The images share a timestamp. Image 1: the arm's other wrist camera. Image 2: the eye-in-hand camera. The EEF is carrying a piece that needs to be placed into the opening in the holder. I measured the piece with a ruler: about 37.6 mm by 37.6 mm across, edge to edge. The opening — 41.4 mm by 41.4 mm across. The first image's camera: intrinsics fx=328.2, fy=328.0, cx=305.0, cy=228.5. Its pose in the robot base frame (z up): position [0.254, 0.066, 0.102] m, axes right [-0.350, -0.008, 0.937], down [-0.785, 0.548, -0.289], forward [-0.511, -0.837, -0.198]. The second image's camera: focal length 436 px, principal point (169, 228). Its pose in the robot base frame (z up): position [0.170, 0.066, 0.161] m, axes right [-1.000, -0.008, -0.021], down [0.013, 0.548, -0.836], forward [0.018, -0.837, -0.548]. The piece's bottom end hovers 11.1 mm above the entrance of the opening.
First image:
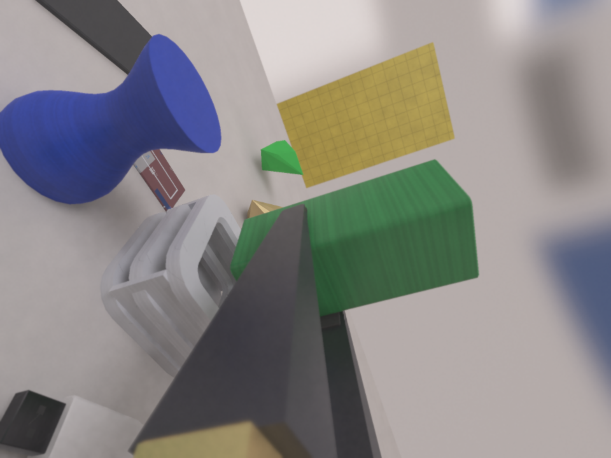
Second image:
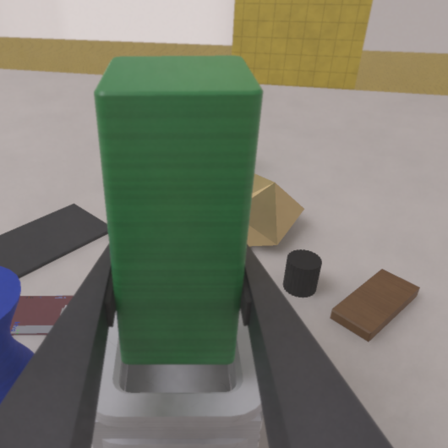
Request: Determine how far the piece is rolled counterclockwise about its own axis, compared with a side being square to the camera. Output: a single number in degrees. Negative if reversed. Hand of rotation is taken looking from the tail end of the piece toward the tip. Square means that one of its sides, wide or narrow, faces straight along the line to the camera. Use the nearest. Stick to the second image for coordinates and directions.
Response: 0.5
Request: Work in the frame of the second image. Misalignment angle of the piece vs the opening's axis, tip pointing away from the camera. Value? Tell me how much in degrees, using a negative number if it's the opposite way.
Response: -0.3
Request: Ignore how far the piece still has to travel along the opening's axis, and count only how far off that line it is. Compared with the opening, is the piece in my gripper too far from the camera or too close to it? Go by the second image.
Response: It's too close to the camera.
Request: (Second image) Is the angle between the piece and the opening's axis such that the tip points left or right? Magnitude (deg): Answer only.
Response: left, 0.7 degrees
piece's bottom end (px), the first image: (255, 272)
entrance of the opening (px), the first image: (233, 276)
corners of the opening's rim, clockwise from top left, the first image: (222, 217), (258, 278), (246, 341), (198, 274)
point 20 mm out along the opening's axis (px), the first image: (273, 264)
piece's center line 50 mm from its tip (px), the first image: (363, 242)
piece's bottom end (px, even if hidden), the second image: (177, 324)
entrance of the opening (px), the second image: (177, 342)
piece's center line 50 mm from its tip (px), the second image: (177, 203)
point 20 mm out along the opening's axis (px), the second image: (176, 302)
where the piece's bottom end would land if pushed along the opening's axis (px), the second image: (177, 345)
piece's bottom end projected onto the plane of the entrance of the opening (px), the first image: (233, 278)
